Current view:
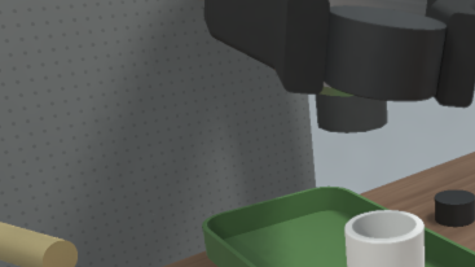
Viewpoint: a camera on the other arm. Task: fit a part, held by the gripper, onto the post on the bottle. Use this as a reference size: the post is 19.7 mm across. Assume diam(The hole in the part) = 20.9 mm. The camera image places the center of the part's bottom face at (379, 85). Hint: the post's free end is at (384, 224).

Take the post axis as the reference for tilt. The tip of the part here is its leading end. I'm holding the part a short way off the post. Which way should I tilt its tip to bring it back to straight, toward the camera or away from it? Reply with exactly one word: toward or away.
toward
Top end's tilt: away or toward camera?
toward
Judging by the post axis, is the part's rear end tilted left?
No
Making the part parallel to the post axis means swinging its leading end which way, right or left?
Right
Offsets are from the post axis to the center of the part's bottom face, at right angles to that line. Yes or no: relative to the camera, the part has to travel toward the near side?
No
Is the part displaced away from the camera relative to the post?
No
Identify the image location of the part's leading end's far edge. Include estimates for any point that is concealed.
(379, 73)
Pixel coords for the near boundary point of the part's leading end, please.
(380, 100)
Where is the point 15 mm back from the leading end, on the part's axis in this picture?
(387, 17)
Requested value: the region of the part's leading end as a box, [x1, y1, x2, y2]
[322, 71, 435, 102]
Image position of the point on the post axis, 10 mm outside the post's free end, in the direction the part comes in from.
(382, 187)
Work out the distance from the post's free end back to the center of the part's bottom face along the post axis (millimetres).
34.9 mm
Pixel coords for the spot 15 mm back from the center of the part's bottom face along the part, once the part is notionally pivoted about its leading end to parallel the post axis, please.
(376, 16)
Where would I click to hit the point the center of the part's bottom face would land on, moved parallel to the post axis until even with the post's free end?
(385, 227)
